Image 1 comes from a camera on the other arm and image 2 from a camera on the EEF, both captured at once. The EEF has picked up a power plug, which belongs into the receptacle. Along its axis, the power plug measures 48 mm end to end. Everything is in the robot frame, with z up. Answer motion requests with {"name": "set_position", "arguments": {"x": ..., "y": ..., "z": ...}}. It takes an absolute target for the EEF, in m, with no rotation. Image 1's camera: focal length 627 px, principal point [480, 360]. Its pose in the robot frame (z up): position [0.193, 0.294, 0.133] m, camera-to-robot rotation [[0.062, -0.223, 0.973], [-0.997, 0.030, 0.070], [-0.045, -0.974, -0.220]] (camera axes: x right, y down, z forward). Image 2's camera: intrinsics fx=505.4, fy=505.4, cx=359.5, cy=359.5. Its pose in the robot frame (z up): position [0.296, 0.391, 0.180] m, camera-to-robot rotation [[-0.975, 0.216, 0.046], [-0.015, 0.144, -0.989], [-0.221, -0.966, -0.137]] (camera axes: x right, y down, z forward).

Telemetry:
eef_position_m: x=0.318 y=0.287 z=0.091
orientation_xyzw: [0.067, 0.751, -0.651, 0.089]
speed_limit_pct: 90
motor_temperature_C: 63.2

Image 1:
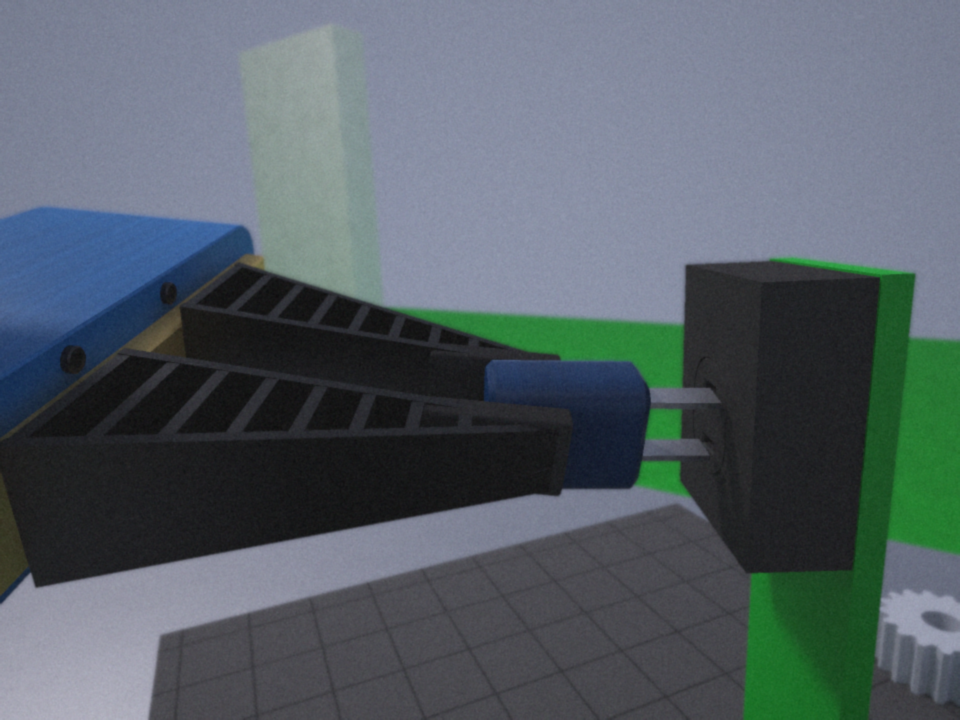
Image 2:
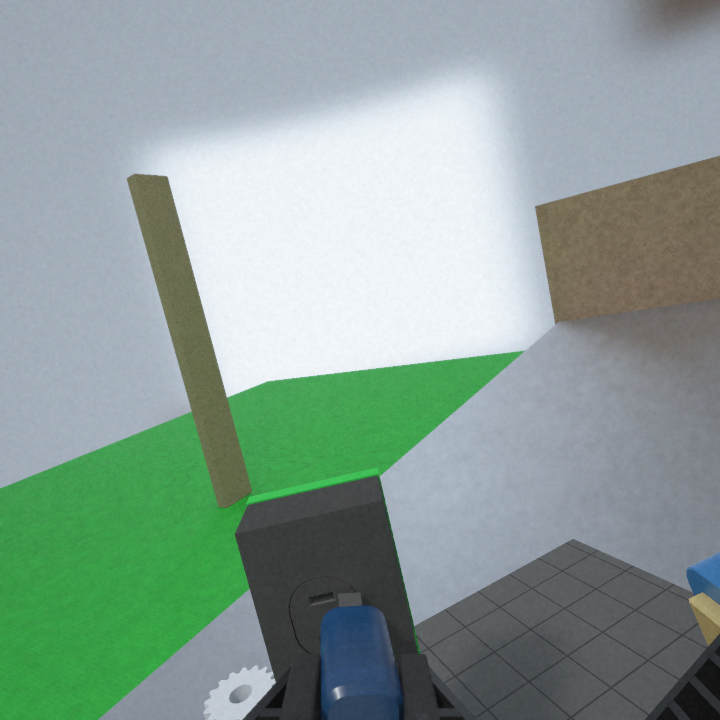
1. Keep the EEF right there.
{"name": "set_position", "arguments": {"x": 0.318, "y": 0.287, "z": 0.091}}
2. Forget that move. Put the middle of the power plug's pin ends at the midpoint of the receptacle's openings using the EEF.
{"name": "set_position", "arguments": {"x": 0.325, "y": 0.285, "z": 0.091}}
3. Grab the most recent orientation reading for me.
[0.067, 0.751, -0.651, 0.089]
